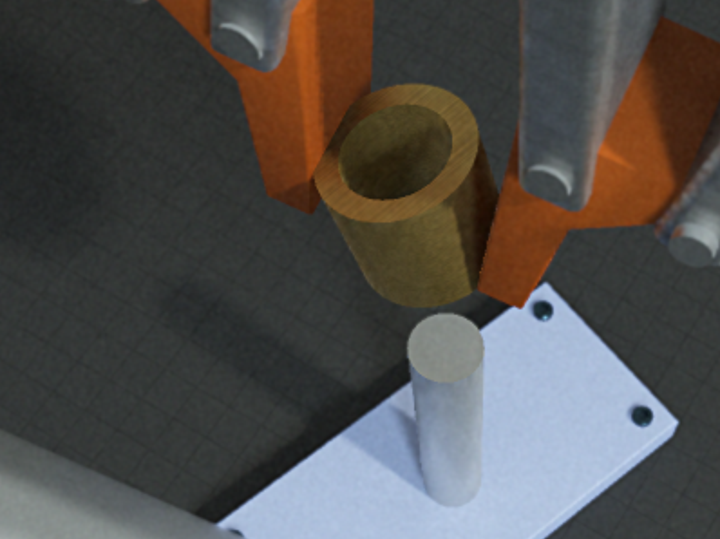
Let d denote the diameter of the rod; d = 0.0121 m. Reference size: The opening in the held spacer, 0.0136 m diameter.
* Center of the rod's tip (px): [446, 347]
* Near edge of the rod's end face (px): [447, 382]
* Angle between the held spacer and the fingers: 20.9°
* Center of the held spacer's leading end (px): [434, 243]
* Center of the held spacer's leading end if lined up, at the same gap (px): [440, 226]
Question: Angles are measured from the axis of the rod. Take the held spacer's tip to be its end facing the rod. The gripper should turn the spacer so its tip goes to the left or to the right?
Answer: So the tip goes to the left.
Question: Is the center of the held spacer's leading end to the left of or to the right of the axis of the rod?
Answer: Left
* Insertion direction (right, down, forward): [-0.03, 0.30, 0.95]
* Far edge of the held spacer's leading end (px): [432, 182]
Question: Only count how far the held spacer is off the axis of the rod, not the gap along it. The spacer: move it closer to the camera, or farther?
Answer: Farther
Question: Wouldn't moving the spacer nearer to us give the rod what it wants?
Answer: No
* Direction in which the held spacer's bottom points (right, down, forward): [0.20, 0.38, 0.90]
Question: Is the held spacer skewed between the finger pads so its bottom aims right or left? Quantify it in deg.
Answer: Right, 20.9°
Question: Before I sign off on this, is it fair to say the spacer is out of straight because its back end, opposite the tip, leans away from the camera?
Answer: Yes
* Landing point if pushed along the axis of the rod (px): [441, 362]
